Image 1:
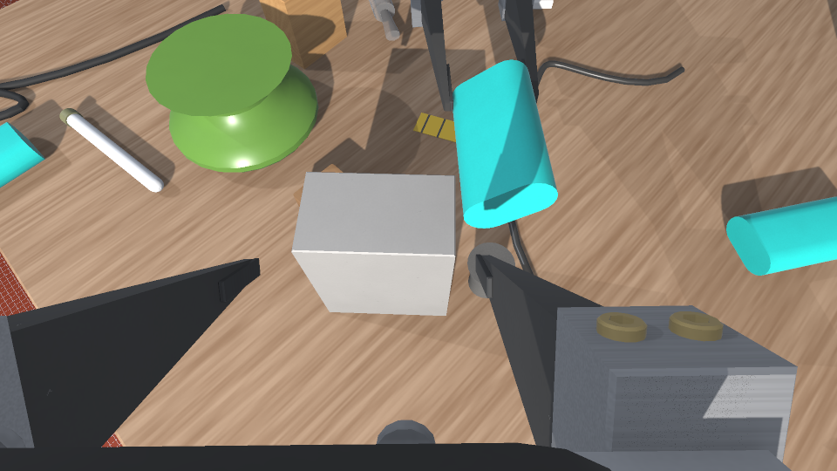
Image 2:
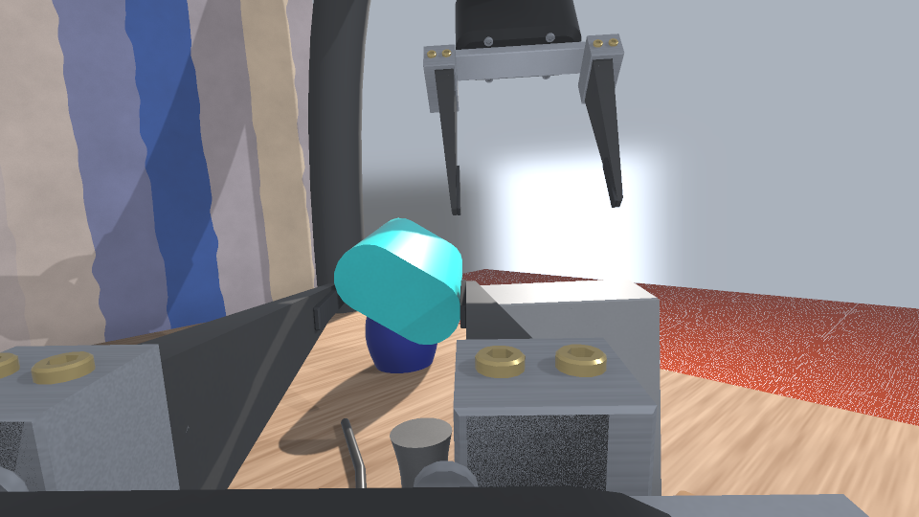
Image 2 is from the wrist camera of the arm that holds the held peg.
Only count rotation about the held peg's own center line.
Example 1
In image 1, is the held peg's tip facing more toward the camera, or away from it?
toward
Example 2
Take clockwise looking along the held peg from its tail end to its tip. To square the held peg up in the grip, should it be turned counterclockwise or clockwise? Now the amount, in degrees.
32° counterclockwise
